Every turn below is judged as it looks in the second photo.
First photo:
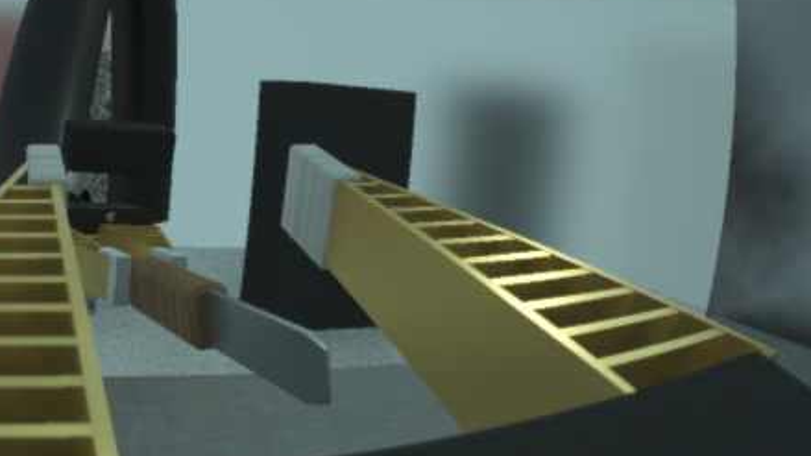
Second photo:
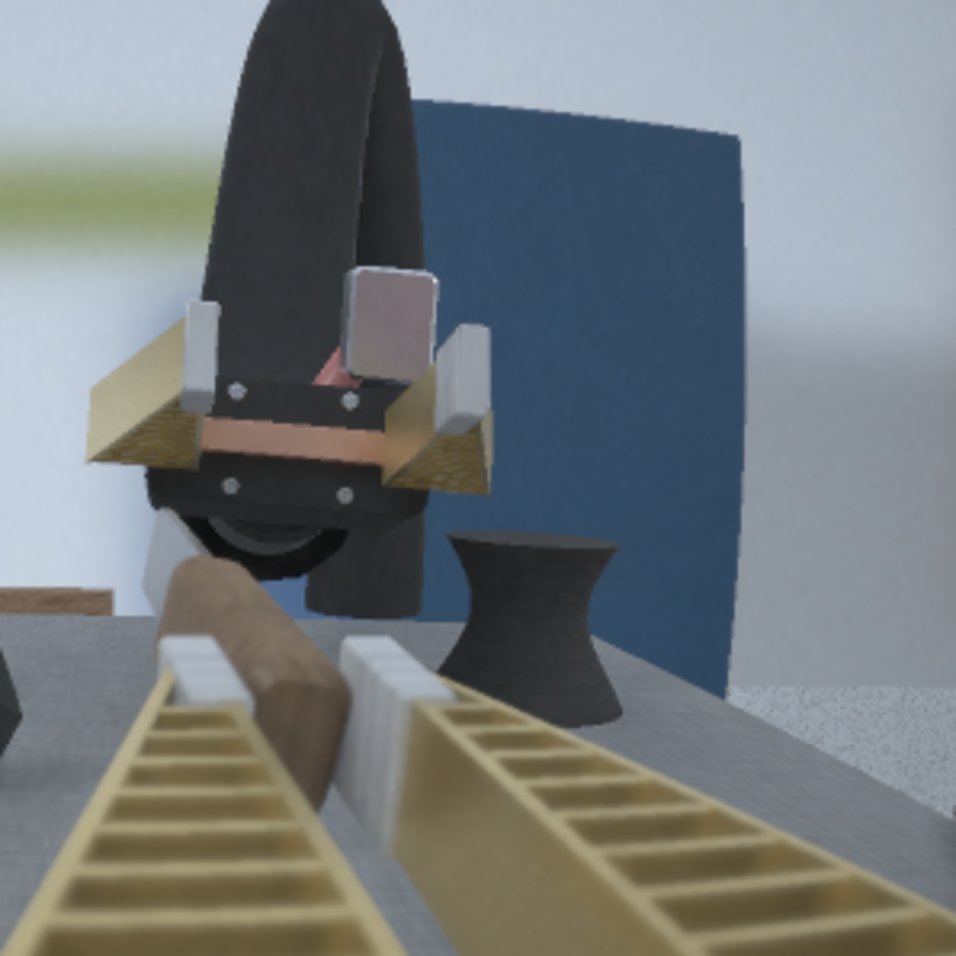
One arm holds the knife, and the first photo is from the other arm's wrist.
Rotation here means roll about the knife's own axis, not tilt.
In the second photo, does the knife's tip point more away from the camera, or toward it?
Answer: away
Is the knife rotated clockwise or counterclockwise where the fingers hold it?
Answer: clockwise
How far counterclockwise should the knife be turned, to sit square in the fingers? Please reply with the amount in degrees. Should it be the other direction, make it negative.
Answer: 11
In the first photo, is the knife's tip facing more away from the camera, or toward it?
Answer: toward
